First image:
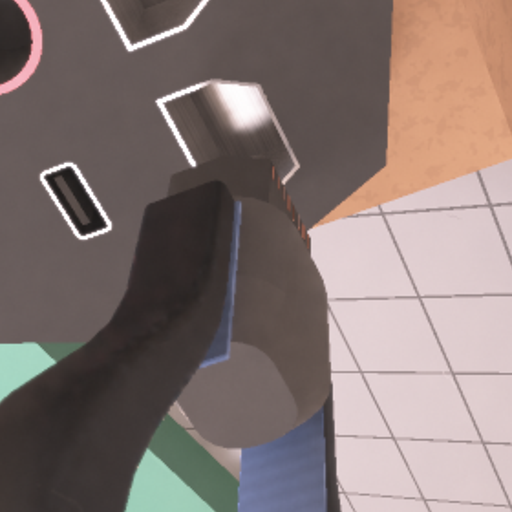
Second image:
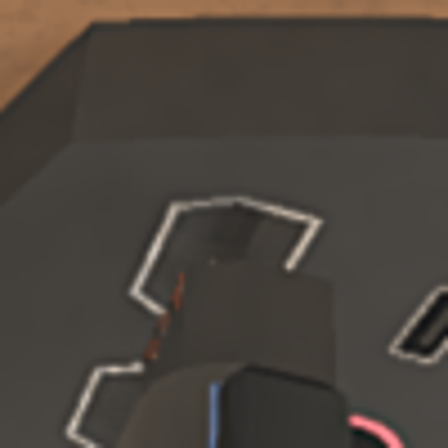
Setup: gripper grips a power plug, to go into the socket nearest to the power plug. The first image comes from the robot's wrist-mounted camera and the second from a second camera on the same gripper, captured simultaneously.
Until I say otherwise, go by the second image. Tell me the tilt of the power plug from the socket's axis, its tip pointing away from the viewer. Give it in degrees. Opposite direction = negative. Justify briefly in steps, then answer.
Tip at (228, 325)
10 mm back along its center line: (226, 404)
If it were straight, that would be at (226, 405)
The difference has a component of 0.5 px toward the viewer
At about 5.91 px/mm, that's 0.5 / 5.91 = 0.1 mm
Its tail end leans asin(0.1 / 10) = 1° that way, so its tip points away from the viewer
=> 1

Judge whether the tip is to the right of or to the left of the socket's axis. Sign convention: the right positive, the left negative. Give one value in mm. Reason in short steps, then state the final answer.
Tip at (228, 325), socket at (217, 266)
Gap along the axis ≈ 12.5 mm
Pushed straight in, it lands at (231, 235)
Its miss has a component of 12.6 px to the right
Scale that way ≈ 9.14 px/mm
Offset = 12.6 / 9.14 = 1.4 mm
=> 1.4

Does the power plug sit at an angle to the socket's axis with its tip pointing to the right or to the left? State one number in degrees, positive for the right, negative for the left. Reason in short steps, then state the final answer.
Tip at (228, 325)
10 mm back along its center line: (226, 404)
If it were straight, that would be at (226, 405)
The difference has a component of 0.2 px to the right
At about 10.31 px/mm, that's 0.2 / 10.31 = 0.0 mm
Its tail end leans asin(0.0 / 10) = 0° that way
=> 0

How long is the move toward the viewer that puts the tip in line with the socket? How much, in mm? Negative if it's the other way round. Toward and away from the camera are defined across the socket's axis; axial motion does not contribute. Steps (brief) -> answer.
The second image: tip at (228, 325), socket at (217, 266)
The first image: tip at (246, 214), socket at (234, 143)
Let g be the gap along the axis, d the offset away from the second image's camera, and s the offset to the right in the second image
s ≈ 1.4 mm
In the second image it looks 5.9 mm out along the axis: 0.75 g + 0.66 d = 5.9
In the first image it looks 10.1 mm out along the axis: 0.5 g - 0.57 d + 0.65 s = 10.1
Solving: g = 12.4 mm, d = -5.2 mm
=> -5.2
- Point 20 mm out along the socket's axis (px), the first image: (225, 216)
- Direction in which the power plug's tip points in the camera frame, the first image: [0.00, -0.47, 0.88]
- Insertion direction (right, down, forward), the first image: [0.00, -0.47, 0.88]
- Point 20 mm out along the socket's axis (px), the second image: (212, 414)
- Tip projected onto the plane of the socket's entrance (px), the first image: (250, 169)
